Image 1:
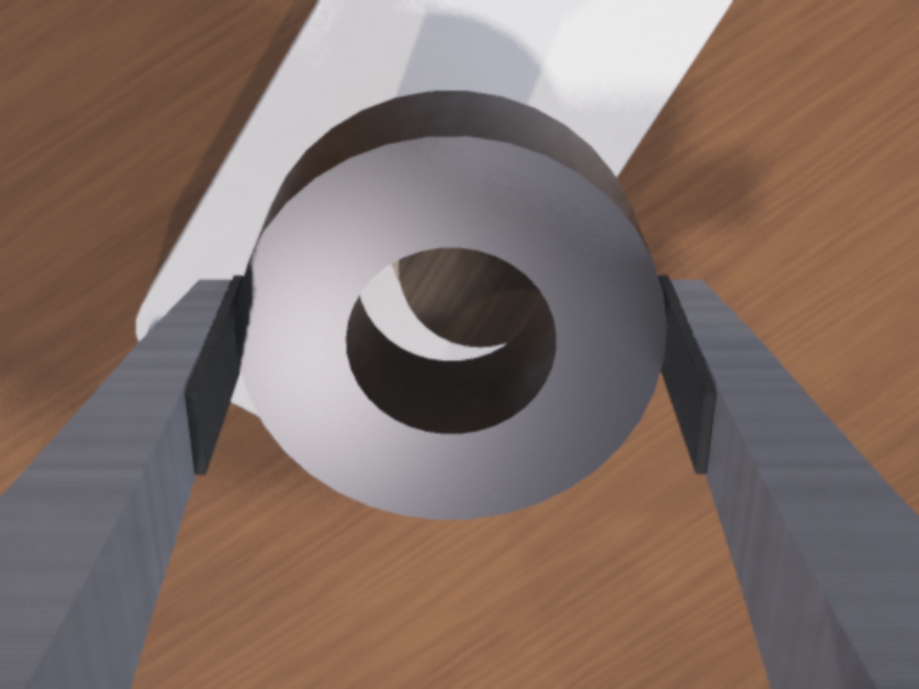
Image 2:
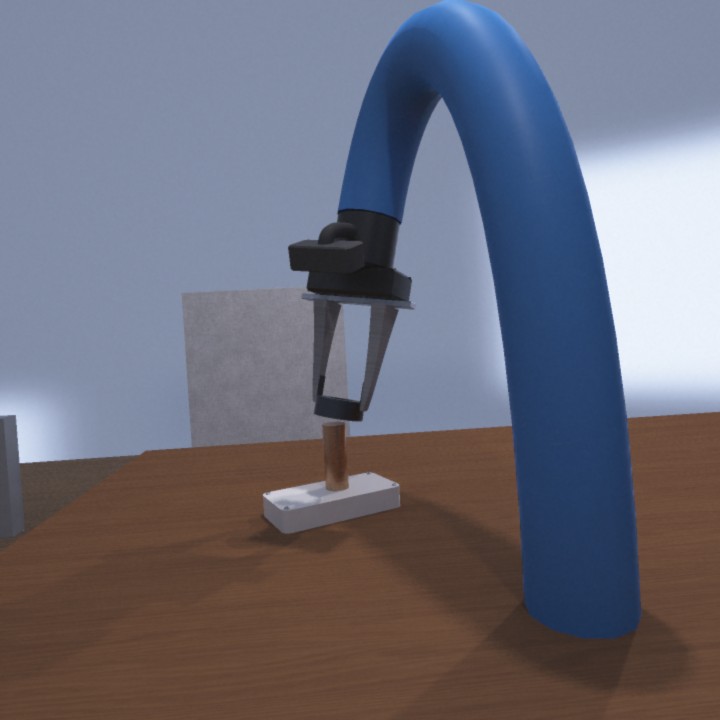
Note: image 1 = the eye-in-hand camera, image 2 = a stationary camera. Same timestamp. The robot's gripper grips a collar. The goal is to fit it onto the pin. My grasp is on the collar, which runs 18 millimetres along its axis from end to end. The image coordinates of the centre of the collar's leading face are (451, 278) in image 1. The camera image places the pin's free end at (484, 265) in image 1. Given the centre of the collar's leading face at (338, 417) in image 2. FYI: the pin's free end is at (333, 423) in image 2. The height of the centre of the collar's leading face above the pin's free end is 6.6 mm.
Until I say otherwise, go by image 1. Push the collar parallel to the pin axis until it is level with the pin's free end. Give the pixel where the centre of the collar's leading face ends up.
(444, 266)
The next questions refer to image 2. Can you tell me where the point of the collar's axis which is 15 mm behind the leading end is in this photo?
(340, 402)
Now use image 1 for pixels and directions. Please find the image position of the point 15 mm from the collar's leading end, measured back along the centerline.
(451, 331)
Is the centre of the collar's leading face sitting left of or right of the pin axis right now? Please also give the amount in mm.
left, 5.4 mm
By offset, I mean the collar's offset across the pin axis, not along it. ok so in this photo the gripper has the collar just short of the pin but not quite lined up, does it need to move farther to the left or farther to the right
farther to the right
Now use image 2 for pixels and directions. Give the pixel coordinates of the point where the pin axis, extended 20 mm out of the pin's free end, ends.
(332, 403)
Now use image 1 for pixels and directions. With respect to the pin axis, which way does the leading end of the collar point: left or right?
right
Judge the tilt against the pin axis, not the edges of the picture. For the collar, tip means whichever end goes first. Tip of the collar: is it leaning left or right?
Right.
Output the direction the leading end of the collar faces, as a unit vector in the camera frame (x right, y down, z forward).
[-0.01, -0.46, 0.89]
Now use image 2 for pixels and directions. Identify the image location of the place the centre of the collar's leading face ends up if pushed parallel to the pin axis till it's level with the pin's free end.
(338, 424)
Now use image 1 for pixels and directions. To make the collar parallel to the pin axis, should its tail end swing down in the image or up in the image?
up
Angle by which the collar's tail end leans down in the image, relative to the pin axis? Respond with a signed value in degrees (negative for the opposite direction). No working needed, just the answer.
11
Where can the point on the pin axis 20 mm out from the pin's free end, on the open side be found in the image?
(512, 303)
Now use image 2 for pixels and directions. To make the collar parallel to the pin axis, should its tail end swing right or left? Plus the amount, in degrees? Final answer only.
left, 12°
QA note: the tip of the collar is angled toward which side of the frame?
Left
